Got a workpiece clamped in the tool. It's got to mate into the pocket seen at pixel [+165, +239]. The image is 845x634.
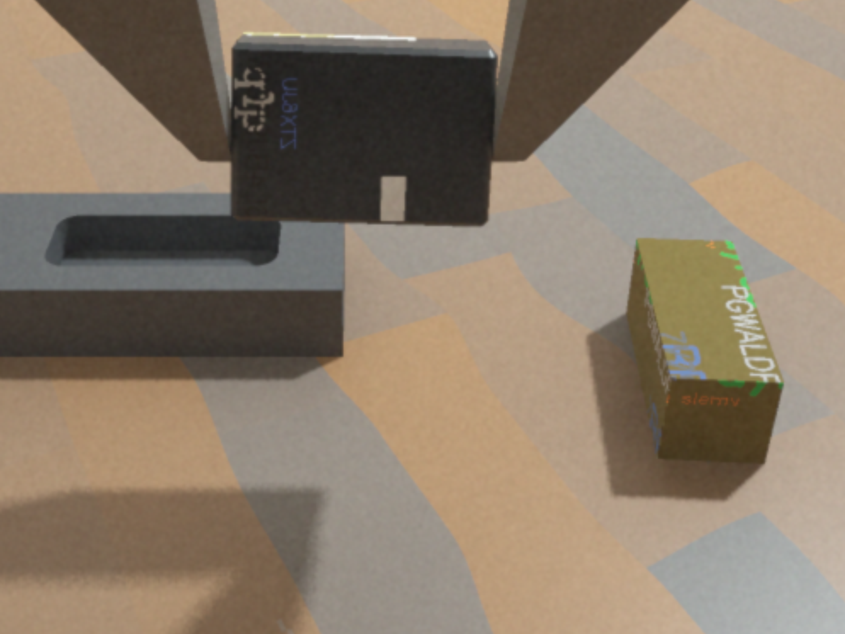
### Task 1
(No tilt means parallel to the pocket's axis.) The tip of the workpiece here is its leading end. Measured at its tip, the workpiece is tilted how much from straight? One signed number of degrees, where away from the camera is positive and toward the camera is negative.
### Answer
-16.1°

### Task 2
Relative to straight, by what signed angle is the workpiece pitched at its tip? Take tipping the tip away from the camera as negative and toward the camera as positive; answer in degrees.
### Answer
+16.1°

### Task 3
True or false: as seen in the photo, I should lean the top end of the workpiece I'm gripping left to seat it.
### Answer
True

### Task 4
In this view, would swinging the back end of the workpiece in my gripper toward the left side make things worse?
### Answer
No

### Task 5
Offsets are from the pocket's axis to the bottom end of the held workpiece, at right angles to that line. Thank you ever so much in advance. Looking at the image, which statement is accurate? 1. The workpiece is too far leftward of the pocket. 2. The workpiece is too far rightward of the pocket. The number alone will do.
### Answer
2

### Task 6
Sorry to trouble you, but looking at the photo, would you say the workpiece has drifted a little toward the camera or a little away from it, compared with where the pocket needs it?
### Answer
toward
